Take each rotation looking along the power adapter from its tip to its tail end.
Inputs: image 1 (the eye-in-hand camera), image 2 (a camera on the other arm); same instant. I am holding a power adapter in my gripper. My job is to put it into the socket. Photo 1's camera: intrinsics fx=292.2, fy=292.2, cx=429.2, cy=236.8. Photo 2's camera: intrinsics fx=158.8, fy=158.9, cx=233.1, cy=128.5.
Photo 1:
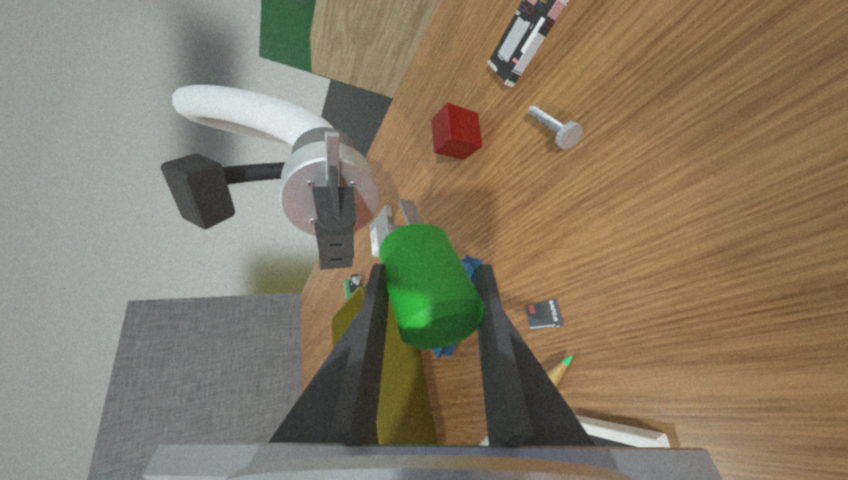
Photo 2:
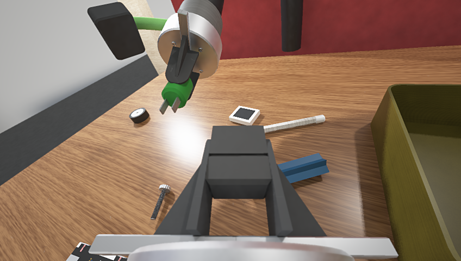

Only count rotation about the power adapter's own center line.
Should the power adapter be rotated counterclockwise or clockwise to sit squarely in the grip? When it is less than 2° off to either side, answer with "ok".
Clockwise

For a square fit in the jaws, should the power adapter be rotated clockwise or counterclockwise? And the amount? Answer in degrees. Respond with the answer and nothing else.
23° clockwise
